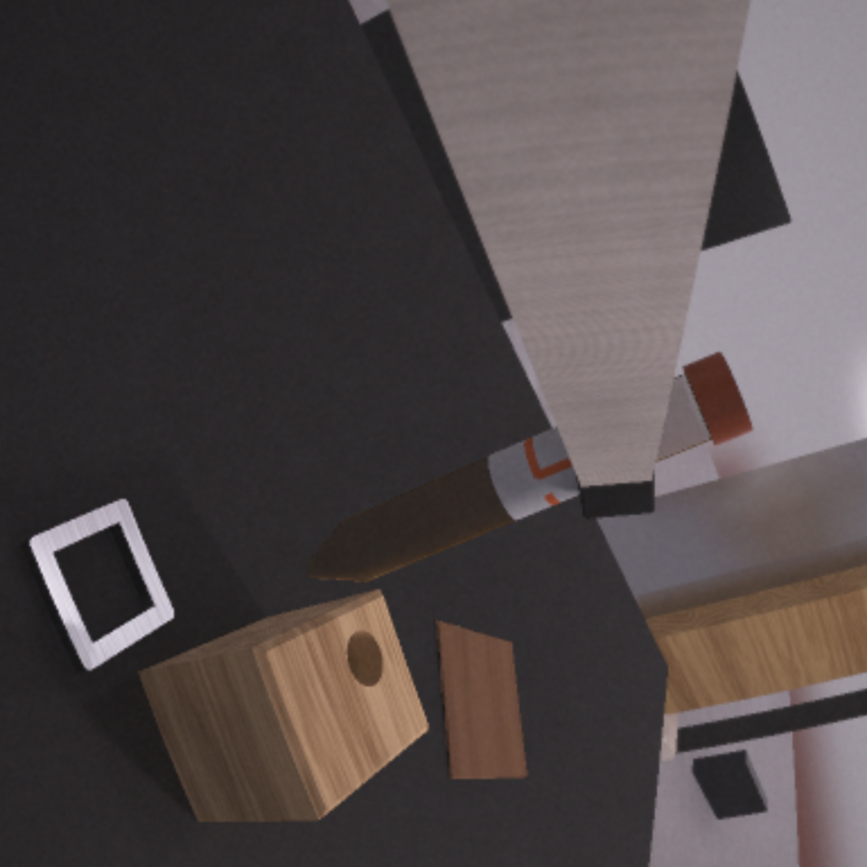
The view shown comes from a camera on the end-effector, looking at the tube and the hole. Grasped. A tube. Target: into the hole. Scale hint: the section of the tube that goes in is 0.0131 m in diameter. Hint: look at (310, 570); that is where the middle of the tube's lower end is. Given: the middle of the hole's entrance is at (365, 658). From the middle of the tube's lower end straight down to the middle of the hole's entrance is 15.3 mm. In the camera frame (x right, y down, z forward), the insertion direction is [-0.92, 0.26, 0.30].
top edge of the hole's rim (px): (358, 630)
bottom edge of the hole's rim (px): (372, 686)
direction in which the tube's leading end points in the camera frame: [-0.92, 0.37, 0.14]
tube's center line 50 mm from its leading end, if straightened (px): (522, 509)
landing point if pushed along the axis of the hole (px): (259, 585)
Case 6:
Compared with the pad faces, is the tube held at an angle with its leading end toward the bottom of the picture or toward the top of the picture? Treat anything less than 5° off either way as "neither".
down
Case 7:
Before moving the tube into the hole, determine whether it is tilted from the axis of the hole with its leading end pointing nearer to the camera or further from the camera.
nearer
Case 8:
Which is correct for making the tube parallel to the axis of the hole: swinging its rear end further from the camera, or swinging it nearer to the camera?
nearer
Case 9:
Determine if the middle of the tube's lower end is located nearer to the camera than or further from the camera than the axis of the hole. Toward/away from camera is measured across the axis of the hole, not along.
nearer
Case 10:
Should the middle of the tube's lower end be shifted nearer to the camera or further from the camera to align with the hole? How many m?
further, 0.0310 m
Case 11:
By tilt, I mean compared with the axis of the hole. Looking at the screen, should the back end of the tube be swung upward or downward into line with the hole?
downward
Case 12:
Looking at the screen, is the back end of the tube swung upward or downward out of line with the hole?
upward
